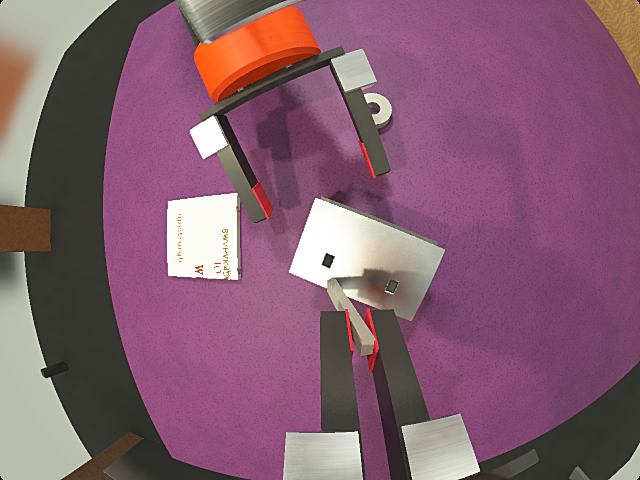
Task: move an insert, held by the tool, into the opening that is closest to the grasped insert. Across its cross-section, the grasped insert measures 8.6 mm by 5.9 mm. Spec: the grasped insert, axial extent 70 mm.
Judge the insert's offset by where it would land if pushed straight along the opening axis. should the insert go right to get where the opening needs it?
no
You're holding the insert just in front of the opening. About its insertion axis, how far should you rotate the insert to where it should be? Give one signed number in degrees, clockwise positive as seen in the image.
+20°
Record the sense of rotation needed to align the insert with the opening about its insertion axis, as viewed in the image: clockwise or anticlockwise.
clockwise
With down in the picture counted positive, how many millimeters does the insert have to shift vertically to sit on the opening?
-15.9 mm
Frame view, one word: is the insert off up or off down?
down
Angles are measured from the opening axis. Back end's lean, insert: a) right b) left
a
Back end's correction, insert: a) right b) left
b
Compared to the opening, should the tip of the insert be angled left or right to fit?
Right.
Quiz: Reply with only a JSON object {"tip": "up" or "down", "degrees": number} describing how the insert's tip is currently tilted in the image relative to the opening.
{"tip": "up", "degrees": 6}
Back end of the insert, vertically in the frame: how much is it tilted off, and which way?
6°, down
